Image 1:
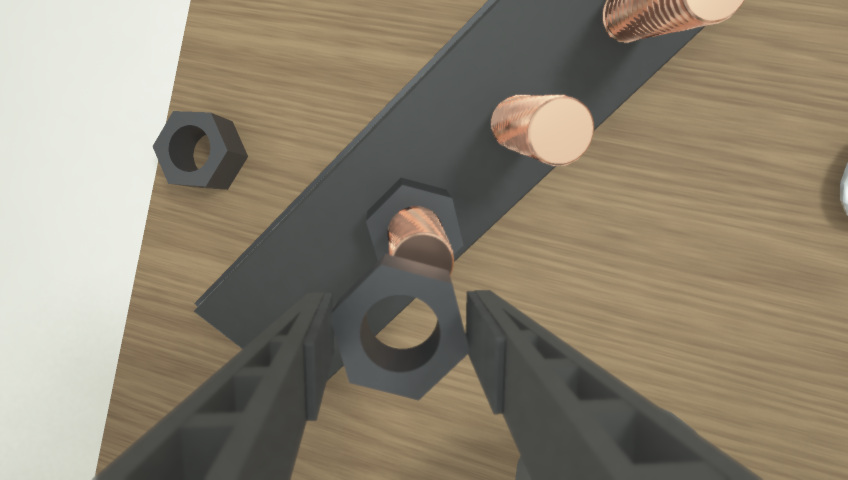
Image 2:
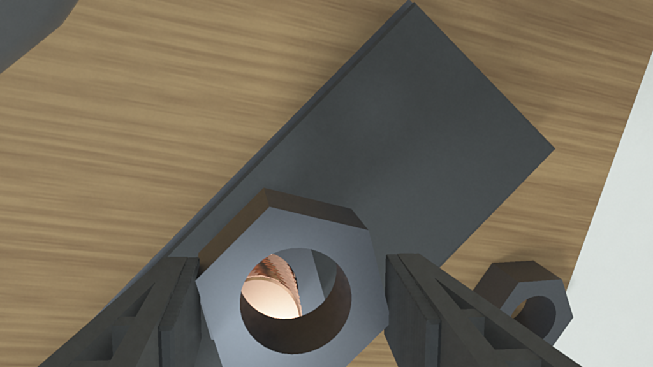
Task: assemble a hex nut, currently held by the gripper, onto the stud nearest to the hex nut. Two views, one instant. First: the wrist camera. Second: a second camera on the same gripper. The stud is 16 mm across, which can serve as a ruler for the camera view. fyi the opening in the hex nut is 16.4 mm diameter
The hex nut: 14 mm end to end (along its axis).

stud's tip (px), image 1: (422, 263)
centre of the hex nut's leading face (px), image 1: (402, 314)
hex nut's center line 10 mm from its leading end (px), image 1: (400, 328)
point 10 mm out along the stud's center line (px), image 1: (426, 278)
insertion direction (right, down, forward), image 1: [-0.08, -0.28, 0.96]
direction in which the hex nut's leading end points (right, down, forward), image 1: [-0.01, -0.14, 0.99]
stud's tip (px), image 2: (257, 320)
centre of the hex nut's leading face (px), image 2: (287, 271)
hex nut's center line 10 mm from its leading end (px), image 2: (293, 293)
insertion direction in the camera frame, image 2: [-0.08, -0.05, 1.00]
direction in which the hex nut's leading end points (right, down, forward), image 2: [-0.15, -0.20, 0.97]
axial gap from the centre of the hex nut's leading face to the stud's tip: 7.1 mm
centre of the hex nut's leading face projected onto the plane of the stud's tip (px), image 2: (286, 264)
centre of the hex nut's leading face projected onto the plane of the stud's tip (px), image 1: (401, 302)

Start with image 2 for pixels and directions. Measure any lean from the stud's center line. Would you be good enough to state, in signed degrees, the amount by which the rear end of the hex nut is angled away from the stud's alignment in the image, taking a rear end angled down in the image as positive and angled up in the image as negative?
+9°

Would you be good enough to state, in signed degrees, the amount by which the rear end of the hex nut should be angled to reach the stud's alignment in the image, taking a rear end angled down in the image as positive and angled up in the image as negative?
-9°

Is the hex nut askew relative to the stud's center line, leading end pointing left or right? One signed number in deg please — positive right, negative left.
-4

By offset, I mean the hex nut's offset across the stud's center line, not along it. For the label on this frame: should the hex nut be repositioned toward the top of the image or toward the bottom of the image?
Bottom

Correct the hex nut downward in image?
Yes
